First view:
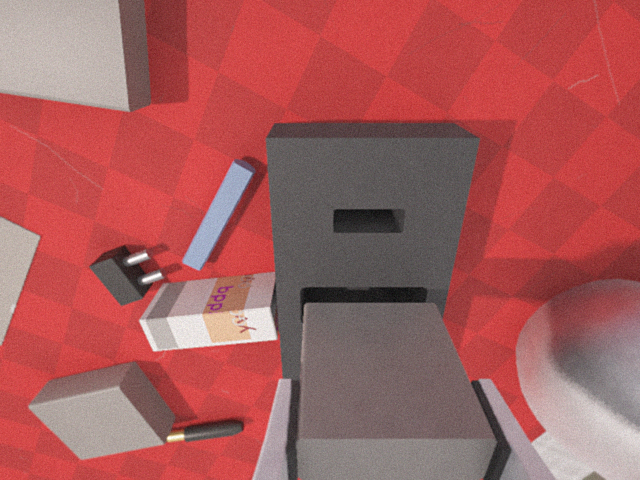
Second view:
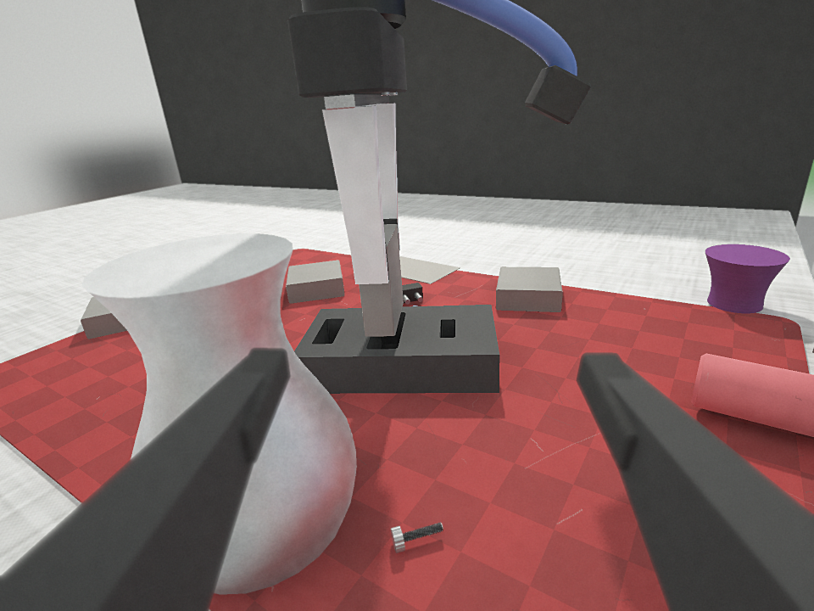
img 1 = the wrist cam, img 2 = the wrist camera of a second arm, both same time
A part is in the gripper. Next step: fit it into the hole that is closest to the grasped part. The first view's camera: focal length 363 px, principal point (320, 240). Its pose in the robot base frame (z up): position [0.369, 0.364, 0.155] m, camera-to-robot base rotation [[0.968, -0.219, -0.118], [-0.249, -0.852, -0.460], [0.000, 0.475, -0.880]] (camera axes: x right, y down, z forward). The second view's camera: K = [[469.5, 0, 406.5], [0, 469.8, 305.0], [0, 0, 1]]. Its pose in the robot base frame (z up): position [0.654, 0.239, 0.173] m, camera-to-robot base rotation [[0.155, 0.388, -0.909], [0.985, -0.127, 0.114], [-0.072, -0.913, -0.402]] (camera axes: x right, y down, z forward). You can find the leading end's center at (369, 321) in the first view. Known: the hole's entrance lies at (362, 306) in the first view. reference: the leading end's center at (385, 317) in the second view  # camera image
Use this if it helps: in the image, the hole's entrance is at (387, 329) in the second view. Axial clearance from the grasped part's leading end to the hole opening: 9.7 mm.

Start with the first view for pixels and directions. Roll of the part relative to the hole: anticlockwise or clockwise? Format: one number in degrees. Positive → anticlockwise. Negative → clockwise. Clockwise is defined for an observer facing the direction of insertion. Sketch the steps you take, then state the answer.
Across its leading end, its midline runs from (304, 321) to (433, 321)
Matched to the hole, that would run from (304, 321) to (433, 321)
So it's rolled about 0°
Final answer: 0
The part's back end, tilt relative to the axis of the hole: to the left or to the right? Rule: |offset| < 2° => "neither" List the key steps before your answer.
Leading end at (369, 321)
50 mm back along its center line: (388, 433)
If it were straight, that would be at (388, 433)
The difference has a component of 0.0 px to the right
At about 3.36 px/mm, that's 0.0 / 3.36 = 0.0 mm
Its back end leans asin(0.0 / 50) = 0° that way
Final answer: neither
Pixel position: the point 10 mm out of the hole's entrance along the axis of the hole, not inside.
(365, 321)
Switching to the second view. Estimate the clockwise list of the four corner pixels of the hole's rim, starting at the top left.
(378, 312), (406, 312), (397, 348), (365, 349)
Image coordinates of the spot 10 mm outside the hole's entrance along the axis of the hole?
(386, 316)
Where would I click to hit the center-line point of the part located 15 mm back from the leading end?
(383, 297)
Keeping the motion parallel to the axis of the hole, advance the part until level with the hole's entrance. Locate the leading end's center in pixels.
(386, 330)
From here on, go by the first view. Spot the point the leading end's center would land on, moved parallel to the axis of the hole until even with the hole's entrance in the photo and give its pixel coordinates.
(366, 306)
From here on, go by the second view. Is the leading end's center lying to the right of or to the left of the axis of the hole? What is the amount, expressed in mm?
0.5 mm left
